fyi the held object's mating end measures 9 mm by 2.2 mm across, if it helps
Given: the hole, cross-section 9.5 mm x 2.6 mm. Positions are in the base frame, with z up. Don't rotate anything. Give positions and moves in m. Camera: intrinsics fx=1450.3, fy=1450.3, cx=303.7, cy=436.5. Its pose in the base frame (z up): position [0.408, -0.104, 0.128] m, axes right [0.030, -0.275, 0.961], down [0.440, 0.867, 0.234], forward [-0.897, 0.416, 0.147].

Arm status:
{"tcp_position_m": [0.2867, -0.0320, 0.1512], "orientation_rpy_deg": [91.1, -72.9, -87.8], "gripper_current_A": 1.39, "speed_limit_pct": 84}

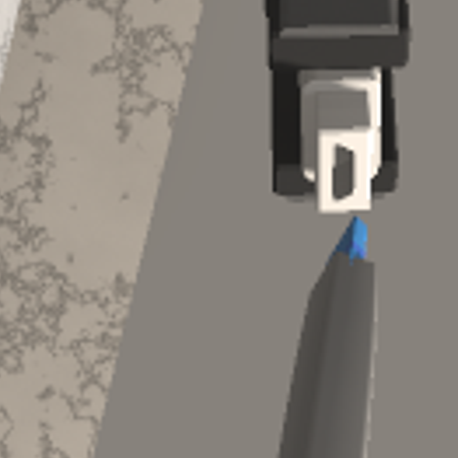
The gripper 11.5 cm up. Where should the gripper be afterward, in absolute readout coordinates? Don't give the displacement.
[0.2867, -0.0320, 0.2662]

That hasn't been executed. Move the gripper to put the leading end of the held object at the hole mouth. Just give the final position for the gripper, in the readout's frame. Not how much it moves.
[0.2744, -0.0364, 0.1500]
